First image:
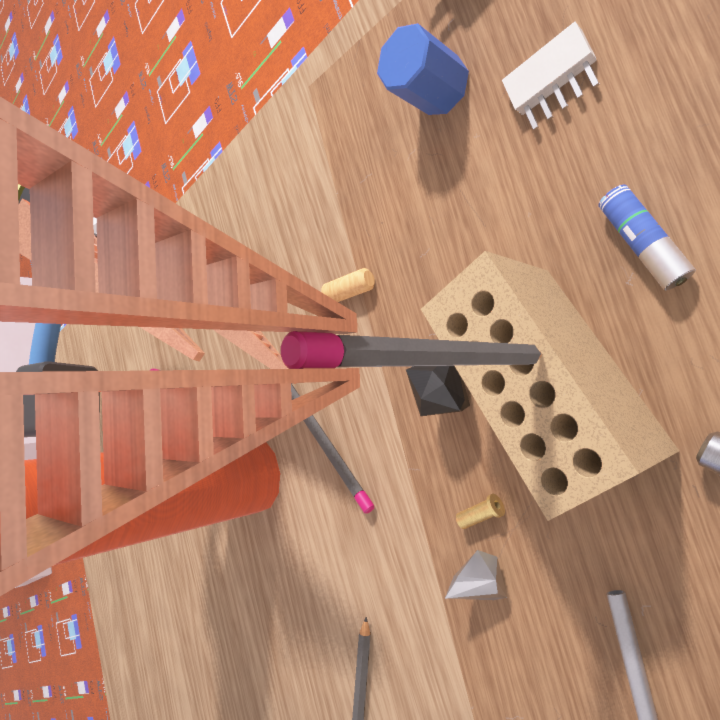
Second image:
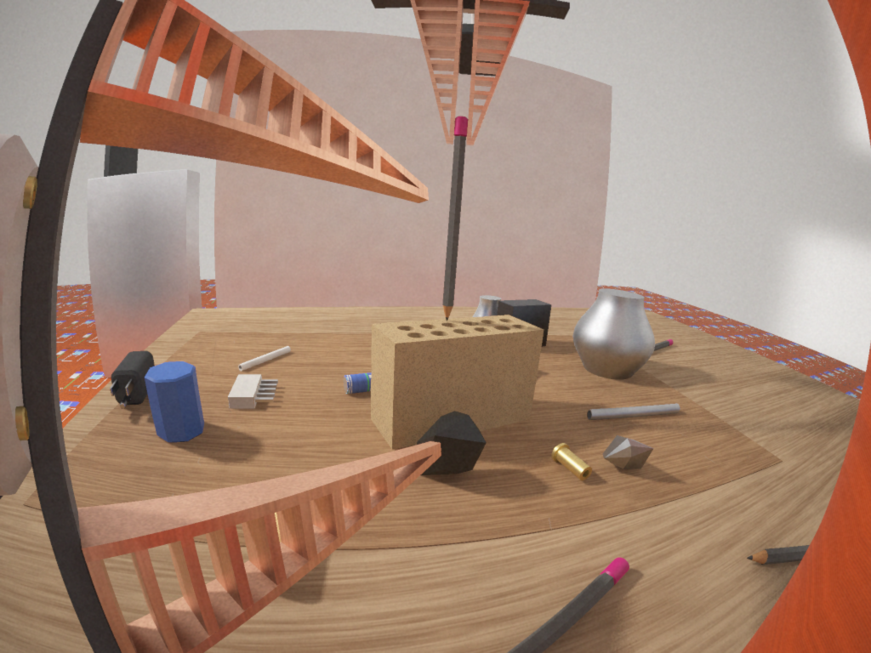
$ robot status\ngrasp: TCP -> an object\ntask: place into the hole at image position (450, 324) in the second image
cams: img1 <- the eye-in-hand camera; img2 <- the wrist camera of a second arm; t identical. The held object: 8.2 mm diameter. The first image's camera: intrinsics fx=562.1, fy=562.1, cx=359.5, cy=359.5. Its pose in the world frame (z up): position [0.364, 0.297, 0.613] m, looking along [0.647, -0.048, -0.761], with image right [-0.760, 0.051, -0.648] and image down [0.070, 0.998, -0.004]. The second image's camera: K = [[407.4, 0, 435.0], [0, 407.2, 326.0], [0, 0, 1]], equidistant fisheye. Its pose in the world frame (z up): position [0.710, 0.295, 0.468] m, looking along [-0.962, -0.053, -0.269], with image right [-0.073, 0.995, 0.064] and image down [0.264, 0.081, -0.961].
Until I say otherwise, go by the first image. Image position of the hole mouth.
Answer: (521, 362)

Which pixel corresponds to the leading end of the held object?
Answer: (541, 354)

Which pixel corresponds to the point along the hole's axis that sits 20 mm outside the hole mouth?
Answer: (497, 362)

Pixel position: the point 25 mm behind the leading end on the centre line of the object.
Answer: (513, 354)

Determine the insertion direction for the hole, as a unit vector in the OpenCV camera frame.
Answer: [0.65, 0.00, 0.76]

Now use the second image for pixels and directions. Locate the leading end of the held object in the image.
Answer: (446, 320)

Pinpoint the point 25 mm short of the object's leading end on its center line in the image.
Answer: (449, 283)

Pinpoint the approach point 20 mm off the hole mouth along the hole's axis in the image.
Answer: (452, 293)

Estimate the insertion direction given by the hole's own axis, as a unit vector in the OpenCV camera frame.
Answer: [-0.06, 0.96, 0.27]

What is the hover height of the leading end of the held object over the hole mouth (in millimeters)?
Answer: 0.2 mm

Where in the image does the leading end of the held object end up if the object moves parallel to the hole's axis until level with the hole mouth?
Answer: (446, 321)

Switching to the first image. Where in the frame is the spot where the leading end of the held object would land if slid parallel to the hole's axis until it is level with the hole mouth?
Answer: (541, 354)

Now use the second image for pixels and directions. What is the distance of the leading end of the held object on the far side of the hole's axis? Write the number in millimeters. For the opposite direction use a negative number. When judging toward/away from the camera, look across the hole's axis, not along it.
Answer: 8.7

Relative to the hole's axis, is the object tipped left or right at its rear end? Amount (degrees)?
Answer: right, 0.2°

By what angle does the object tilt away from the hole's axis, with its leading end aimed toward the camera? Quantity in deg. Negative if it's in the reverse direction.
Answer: 0.2
